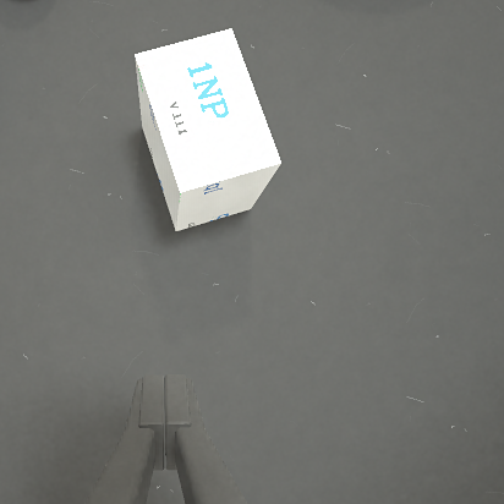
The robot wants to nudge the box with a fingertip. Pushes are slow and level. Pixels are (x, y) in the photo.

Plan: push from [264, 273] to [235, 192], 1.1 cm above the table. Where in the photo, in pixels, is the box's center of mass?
[200, 142]

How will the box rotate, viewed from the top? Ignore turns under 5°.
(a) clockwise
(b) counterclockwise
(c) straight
b
